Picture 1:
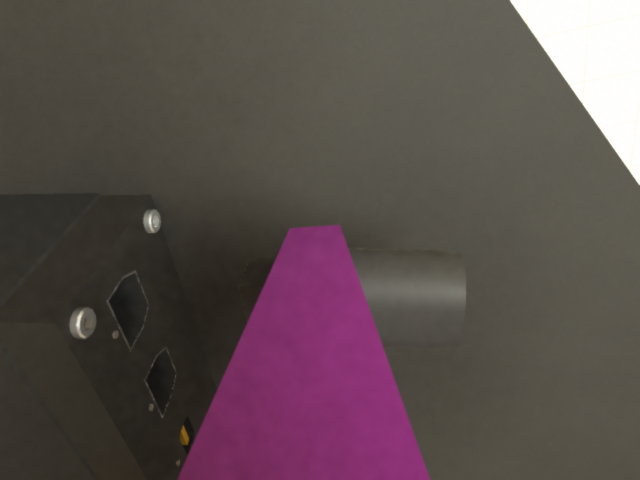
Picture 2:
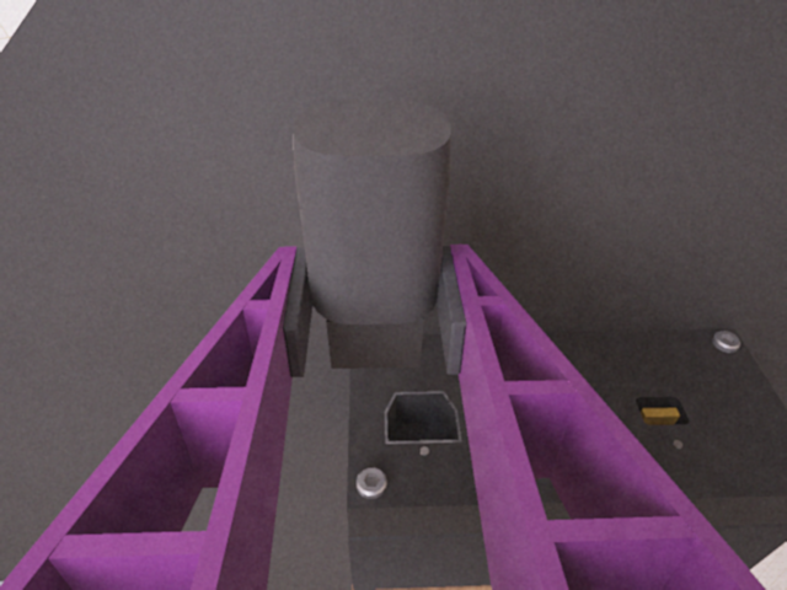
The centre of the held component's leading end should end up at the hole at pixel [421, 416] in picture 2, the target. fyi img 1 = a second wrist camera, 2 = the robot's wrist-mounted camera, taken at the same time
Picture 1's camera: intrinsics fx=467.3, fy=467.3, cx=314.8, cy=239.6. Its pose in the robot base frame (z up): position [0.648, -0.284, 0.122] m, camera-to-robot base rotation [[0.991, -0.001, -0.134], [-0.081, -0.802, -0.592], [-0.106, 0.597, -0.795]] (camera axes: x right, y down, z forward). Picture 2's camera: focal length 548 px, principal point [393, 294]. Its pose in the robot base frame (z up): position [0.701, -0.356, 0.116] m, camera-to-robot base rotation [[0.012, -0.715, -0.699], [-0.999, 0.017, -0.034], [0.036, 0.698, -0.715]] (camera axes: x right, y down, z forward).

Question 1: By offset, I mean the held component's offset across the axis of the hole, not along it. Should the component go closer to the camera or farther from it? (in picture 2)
Farther

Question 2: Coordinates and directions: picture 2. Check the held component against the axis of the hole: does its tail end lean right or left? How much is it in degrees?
0°

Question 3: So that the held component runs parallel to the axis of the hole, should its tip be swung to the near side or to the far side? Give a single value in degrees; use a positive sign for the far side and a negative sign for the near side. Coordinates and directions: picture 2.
-1

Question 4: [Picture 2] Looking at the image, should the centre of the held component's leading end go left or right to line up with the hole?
right

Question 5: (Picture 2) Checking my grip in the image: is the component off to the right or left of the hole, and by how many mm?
Left, 10.6 mm
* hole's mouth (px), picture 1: [131, 306]
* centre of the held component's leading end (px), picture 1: [251, 293]
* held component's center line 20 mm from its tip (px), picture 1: [339, 296]
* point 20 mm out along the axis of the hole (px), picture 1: [204, 308]
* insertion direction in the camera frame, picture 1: [-0.99, 0.00, 0.13]
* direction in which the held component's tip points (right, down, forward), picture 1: [-0.99, -0.01, 0.15]
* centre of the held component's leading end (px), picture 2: [375, 341]
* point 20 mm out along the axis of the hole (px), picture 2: [425, 366]
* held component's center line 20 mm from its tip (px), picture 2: [374, 265]
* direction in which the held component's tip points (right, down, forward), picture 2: [-0.02, 0.70, 0.71]
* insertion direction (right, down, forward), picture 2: [-0.01, 0.72, 0.70]
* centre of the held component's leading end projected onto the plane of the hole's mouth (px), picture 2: [376, 440]
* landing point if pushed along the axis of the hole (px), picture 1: [105, 291]

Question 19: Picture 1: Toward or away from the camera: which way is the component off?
Toward the camera
